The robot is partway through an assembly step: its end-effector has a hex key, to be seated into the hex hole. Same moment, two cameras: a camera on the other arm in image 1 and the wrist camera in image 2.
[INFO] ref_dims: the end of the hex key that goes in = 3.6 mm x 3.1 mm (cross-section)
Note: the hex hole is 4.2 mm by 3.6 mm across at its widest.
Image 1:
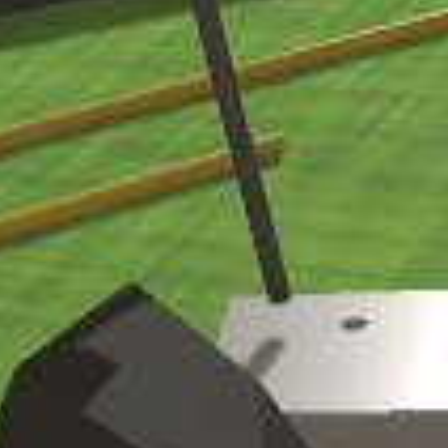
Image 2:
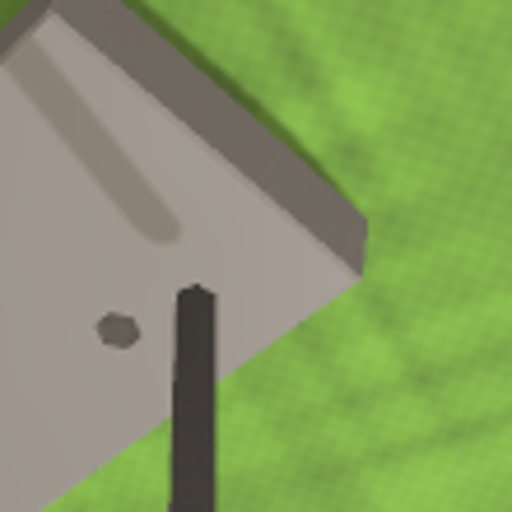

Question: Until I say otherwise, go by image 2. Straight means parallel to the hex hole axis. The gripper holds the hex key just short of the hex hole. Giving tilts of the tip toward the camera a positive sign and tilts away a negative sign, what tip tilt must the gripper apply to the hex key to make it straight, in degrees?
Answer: +5.9°
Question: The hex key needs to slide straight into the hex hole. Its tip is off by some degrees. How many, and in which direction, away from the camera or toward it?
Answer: 5.9 degrees, away from the camera.
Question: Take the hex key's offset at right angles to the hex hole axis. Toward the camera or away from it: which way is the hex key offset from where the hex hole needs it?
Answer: Toward
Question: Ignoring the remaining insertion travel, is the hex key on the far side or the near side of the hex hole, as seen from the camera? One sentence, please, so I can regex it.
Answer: It is on the near side.
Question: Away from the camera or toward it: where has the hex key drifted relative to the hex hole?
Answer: Toward it
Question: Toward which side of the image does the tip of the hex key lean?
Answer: Left
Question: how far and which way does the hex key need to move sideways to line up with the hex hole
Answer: 5.4 mm left
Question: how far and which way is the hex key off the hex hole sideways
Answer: 5.4 mm right
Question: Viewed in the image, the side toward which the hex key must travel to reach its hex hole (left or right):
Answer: Left
